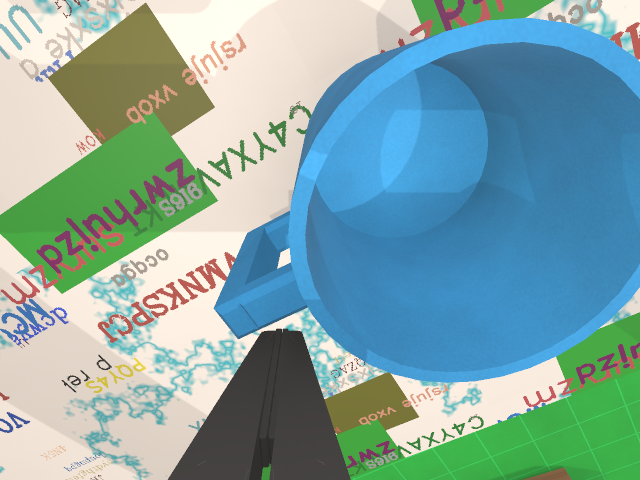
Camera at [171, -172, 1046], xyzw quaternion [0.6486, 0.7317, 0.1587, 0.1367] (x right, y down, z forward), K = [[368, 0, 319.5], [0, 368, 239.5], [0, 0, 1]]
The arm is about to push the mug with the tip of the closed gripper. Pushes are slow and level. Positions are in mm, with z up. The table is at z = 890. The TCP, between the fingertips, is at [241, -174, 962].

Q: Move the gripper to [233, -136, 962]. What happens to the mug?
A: It slides, and turns counterclockwise by about 20° (seen from above).

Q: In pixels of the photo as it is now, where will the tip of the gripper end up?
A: [419, 330]

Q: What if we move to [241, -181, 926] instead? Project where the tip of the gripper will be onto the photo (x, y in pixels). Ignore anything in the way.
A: [272, 276]

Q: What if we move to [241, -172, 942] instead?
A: [291, 302]

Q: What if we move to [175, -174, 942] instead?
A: [309, 90]

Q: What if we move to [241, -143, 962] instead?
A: [388, 350]

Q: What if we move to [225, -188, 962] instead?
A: [235, 289]

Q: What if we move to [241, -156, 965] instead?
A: [344, 355]

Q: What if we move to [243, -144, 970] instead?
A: [388, 377]
